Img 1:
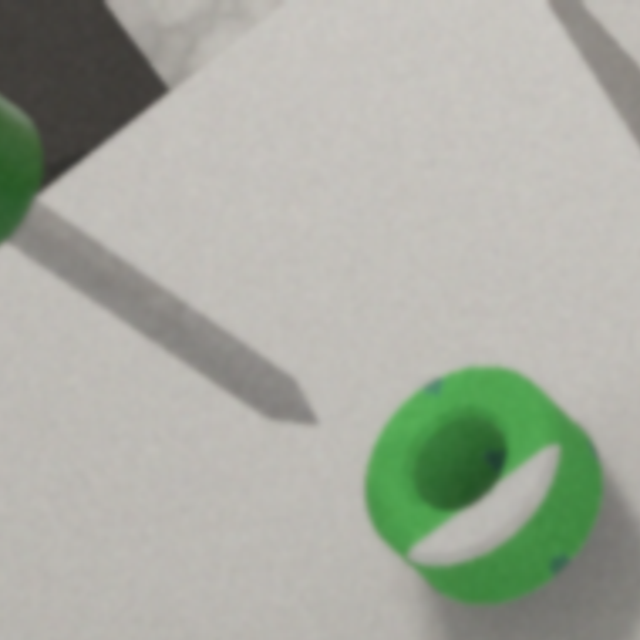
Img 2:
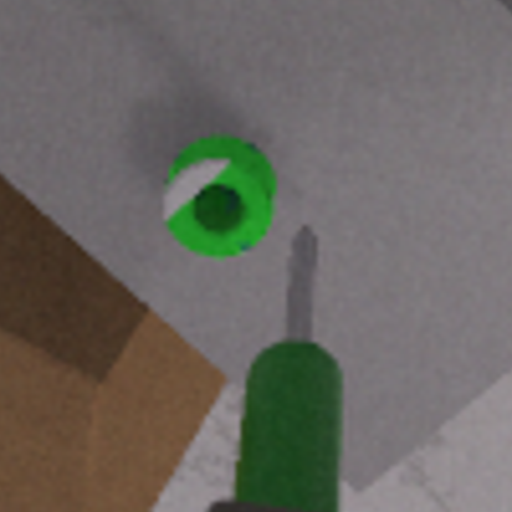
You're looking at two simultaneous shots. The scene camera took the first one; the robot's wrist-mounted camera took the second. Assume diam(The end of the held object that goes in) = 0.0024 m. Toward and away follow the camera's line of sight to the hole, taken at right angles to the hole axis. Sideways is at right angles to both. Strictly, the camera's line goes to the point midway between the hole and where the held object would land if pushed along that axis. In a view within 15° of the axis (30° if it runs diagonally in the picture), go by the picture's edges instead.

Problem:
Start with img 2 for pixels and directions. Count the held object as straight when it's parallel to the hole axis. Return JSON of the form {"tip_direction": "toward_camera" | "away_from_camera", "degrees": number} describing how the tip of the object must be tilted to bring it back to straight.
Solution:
{"tip_direction": "toward_camera", "degrees": 5}

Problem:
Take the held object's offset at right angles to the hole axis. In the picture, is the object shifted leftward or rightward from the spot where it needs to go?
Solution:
It's shifted rightward.
